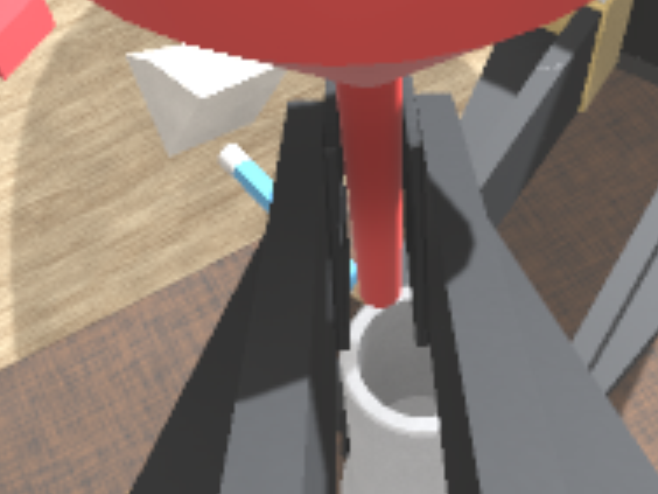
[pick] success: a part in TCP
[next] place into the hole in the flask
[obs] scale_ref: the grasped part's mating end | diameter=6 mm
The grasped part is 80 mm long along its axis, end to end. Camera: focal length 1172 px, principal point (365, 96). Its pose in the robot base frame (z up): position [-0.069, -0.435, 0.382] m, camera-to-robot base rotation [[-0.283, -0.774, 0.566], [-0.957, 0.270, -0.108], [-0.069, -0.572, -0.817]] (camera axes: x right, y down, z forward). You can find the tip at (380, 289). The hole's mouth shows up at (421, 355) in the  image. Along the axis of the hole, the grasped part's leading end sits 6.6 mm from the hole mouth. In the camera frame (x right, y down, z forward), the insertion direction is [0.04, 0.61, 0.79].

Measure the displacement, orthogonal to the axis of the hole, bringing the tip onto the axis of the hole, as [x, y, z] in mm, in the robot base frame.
[-6.2, -2.9, 0.1]
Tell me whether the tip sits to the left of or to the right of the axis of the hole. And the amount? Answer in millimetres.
5 mm left
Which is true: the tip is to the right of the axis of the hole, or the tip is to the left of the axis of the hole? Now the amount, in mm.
5 mm left
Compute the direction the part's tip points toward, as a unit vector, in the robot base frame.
[-0.03, 0.04, -1.00]
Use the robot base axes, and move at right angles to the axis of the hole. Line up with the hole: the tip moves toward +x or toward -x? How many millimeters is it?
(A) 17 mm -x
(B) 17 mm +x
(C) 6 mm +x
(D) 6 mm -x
D
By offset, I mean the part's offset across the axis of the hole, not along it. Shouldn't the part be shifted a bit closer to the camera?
Yes
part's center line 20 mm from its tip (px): (374, 193)
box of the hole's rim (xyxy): [357, 298, 485, 416]
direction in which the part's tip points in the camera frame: [0.04, 0.61, 0.79]
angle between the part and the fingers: 59°
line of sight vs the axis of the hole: 25°
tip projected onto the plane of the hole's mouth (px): (381, 315)
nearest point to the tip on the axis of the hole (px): (421, 329)
